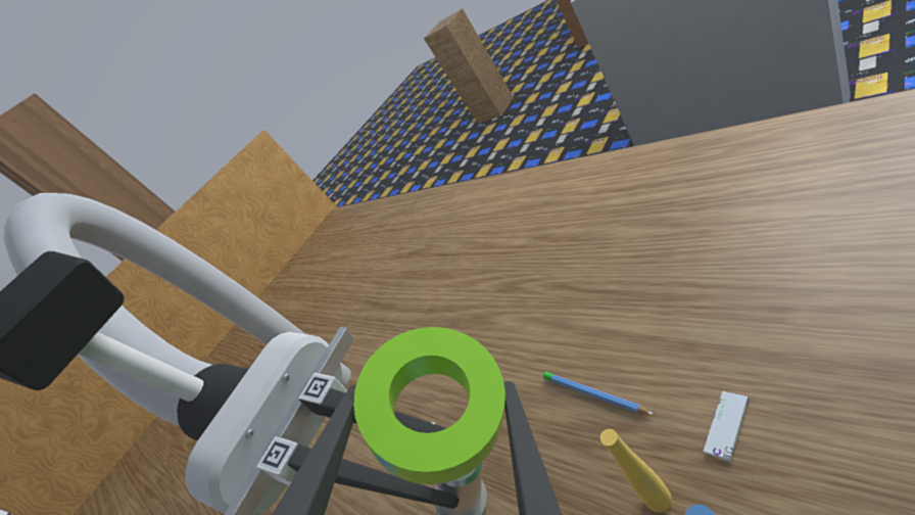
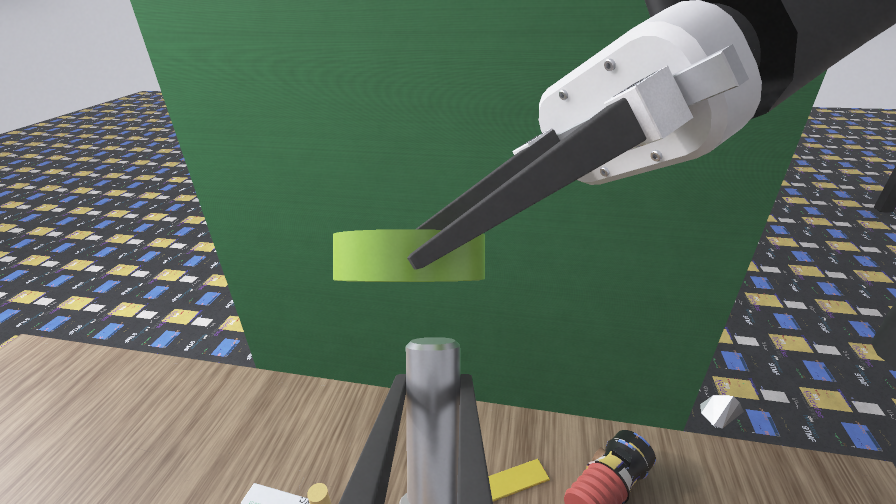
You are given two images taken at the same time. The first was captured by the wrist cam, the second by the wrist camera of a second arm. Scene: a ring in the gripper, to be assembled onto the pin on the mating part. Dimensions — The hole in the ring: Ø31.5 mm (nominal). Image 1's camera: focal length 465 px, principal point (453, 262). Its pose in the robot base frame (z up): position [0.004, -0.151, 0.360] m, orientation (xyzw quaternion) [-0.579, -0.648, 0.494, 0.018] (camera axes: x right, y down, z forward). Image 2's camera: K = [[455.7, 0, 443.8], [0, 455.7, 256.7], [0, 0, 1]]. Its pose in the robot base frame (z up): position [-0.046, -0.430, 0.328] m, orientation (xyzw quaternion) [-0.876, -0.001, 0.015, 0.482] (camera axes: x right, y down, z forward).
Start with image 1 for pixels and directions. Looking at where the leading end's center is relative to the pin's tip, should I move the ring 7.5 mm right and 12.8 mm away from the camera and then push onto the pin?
Not yet. That move goes the wrong way. Move the ring 7.5 mm right and 12.8 mm towards the camera. Then push it straight on.
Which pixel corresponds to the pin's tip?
(457, 458)
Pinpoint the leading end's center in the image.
(432, 409)
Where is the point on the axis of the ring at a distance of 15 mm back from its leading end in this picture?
(429, 394)
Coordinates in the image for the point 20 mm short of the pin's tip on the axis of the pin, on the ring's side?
(455, 442)
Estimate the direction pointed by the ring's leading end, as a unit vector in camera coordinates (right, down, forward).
[0.04, 0.63, 0.77]
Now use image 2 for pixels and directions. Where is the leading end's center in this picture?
(410, 279)
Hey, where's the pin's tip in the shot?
(432, 340)
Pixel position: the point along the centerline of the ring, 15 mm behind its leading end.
(410, 240)
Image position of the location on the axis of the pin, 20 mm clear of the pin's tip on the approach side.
(432, 292)
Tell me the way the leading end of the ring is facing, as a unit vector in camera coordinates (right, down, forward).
[0.00, 1.00, -0.02]
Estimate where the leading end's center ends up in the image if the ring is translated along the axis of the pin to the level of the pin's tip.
(410, 346)
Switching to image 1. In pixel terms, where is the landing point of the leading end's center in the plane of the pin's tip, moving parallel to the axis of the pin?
(436, 431)
